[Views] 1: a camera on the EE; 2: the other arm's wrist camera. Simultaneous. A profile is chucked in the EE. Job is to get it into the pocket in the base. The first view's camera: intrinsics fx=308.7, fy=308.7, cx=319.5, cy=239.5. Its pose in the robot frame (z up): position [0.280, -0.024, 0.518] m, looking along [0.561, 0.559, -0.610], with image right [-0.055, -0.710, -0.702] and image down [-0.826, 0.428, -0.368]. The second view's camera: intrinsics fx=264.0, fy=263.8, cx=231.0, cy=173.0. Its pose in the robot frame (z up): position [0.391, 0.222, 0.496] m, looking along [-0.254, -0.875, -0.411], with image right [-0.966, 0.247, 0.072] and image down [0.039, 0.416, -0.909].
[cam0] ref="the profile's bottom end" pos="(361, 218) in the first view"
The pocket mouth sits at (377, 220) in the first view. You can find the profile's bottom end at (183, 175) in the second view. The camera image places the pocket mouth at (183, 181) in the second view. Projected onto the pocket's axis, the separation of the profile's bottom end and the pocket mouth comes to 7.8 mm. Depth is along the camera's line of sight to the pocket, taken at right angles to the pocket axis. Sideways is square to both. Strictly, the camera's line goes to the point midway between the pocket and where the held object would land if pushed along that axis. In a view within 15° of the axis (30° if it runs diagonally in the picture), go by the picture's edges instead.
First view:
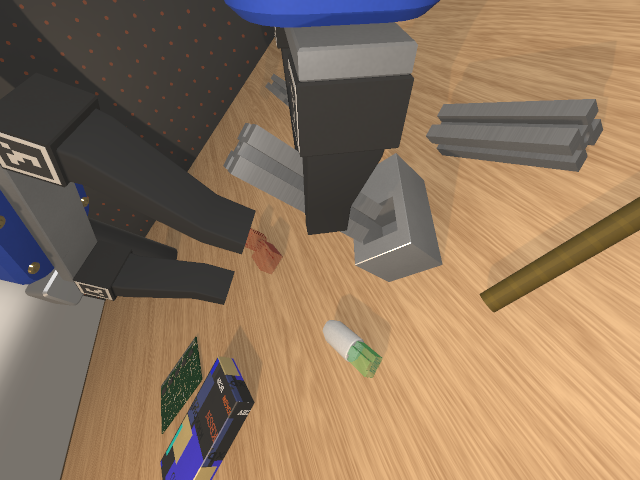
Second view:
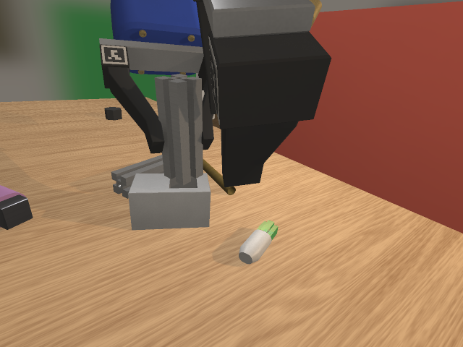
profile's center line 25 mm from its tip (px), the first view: (323, 196)
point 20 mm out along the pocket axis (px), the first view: (353, 203)
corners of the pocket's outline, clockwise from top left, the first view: (360, 212), (392, 196), (397, 230), (363, 245)
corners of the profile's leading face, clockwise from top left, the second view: (164, 175), (184, 166), (203, 174), (183, 185)
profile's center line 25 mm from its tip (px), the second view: (182, 144)
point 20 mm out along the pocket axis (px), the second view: (183, 157)
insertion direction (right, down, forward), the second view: [-0.07, 0.91, 0.41]
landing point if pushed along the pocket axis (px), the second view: (183, 184)
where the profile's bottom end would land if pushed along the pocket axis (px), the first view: (370, 225)
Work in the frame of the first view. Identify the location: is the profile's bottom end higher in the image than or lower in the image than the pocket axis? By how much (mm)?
lower, 3.9 mm
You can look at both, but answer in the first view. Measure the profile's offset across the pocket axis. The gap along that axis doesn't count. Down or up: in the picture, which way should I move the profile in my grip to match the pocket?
up
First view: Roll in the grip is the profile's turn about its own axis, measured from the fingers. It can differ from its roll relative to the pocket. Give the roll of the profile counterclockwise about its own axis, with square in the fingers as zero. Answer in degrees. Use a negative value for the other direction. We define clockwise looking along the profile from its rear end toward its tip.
29.4
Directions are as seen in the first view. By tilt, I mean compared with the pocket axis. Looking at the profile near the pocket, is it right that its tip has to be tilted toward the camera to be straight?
No
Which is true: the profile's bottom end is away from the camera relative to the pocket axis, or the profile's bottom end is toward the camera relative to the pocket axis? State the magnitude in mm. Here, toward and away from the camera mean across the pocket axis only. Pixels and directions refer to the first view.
away, 2.7 mm
